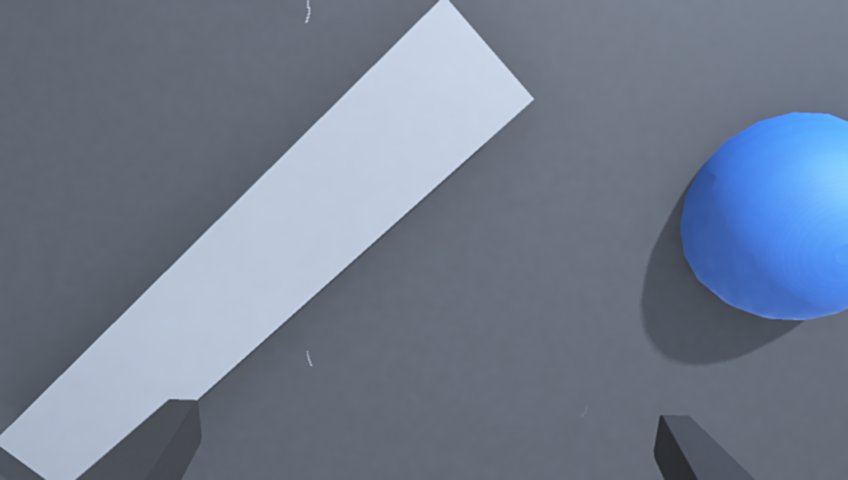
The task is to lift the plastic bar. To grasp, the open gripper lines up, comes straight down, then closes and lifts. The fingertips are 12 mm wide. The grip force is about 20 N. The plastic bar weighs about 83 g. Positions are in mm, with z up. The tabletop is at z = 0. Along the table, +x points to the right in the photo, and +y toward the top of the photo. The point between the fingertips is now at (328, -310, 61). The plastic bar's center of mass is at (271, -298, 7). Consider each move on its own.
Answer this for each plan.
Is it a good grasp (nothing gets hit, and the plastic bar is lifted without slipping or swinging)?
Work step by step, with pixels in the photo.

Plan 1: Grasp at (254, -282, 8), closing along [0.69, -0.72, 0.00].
Open fingertips: (26, 100) and (305, 345)
Their height above the table: 8 mm
Way in: clear.
The fingers overlap it by 6 mm from their tips.
Width at the pads: 34 mm
Once gripped, the pads press on it head-on.
Weight: about 83 g
Center of mass: (240, 279), 2 mm horizontally from the middle of where it's gripped
The pads can hold that.
Answer: Yes

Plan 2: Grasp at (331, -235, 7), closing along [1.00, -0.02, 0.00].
Open fingertips: (247, 57) and (640, 67)
Their height above the table: 7 mm
Way in: clear.
The fingers overlap it by 6 mm from their tips.
They only catch its edge, so the first finger pushes it aside.
Answer: No

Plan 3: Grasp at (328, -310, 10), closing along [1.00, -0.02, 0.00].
Open fingertips: (258, 315) and (602, 326)
Their height above the table: 10 mm
Way in: a finger hits the plastic bar at (256, 335).
Answer: No

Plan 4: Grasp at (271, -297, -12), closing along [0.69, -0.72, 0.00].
Open fingertips: (130, 138) and (369, 354)
Their height above the table: -12 mm
Way in: a finger hits the table at (365, 388).
Answer: No
